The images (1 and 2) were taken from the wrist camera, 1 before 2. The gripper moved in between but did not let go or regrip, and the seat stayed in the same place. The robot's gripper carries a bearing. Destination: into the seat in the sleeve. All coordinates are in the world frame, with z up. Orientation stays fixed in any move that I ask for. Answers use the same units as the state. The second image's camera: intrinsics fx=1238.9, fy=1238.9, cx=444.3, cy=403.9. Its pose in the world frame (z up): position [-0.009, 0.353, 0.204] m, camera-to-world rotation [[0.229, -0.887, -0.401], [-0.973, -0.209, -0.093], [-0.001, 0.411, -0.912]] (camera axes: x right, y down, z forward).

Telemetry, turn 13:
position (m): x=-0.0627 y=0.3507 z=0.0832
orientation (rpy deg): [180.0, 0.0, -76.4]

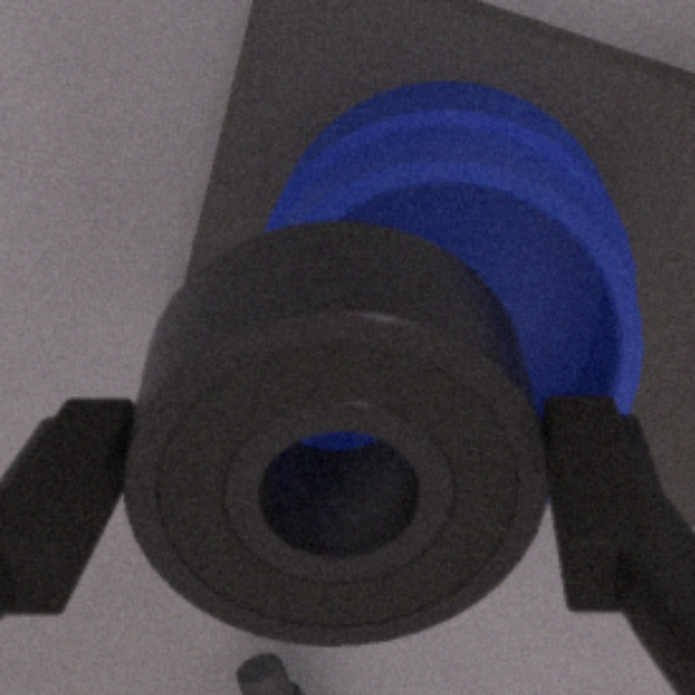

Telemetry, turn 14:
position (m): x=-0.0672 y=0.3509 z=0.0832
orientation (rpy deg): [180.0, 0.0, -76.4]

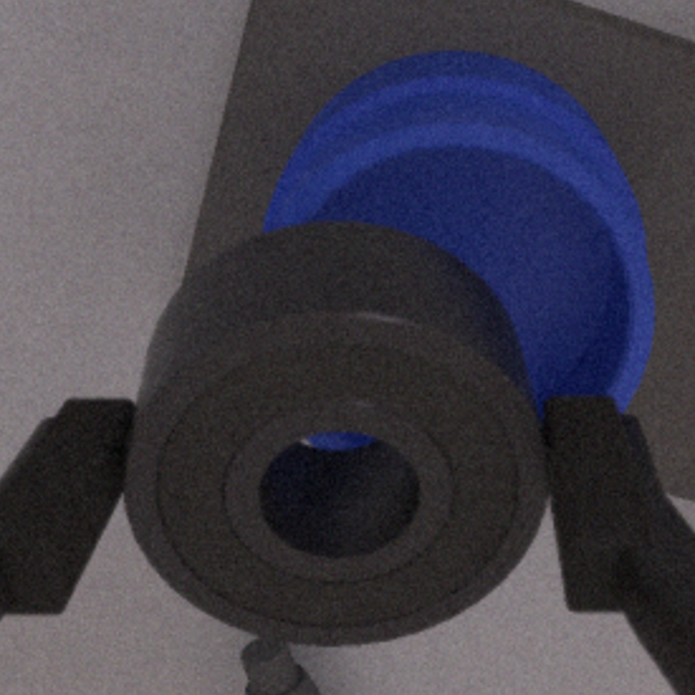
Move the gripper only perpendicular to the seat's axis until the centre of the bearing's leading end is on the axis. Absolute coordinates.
x=-0.0618 y=0.3385 z=0.0832
